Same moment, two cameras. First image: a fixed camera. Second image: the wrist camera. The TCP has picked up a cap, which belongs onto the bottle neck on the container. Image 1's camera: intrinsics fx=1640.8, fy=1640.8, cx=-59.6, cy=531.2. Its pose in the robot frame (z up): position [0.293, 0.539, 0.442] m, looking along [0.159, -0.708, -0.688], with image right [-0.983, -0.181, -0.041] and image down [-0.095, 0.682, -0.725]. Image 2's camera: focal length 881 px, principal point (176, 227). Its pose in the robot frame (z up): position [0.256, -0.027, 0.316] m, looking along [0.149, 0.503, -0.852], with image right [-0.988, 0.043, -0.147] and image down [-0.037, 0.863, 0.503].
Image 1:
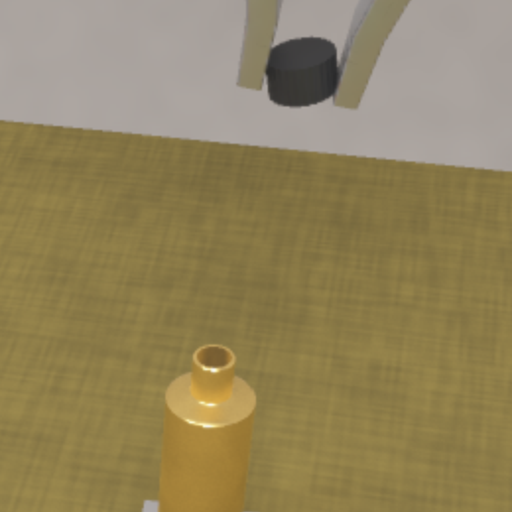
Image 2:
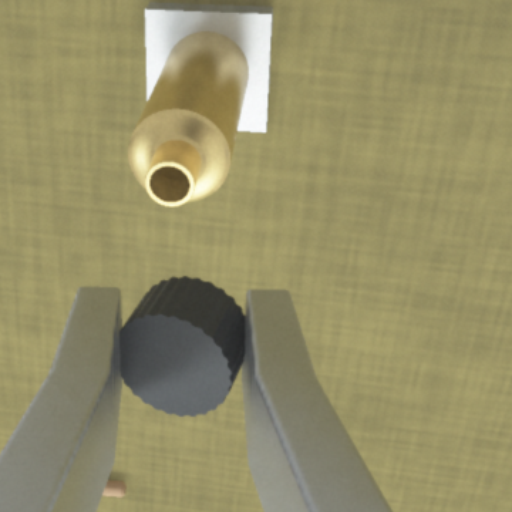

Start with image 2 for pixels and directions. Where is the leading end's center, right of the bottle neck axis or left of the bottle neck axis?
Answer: right
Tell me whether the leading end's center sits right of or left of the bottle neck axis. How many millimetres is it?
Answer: right, 13.7 mm
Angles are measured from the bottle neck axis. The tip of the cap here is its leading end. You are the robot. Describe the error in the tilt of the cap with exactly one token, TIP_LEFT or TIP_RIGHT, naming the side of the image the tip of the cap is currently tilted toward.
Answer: TIP_RIGHT
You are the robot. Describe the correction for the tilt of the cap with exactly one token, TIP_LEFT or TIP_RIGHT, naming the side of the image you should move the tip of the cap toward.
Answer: TIP_LEFT
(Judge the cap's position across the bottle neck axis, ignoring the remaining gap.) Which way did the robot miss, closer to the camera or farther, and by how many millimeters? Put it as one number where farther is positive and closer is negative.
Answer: -23.3 mm
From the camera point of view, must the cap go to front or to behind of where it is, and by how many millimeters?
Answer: To behind, 23.3 mm
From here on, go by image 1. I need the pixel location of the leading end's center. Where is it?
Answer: (303, 90)
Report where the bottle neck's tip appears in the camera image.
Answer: (214, 357)
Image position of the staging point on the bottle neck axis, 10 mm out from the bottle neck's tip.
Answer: (216, 333)
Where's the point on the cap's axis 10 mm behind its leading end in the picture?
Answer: (300, 60)
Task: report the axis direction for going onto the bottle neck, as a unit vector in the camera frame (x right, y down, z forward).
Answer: [0.04, 0.72, 0.69]
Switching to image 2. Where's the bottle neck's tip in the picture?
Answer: (169, 184)
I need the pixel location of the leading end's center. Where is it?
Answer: (194, 326)
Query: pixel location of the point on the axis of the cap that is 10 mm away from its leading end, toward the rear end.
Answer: (175, 359)
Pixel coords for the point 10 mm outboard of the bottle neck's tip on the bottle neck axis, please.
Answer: (164, 201)
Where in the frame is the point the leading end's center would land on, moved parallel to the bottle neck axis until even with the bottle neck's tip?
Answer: (238, 124)
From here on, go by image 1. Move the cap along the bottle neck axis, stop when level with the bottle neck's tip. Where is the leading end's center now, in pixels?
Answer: (274, 328)
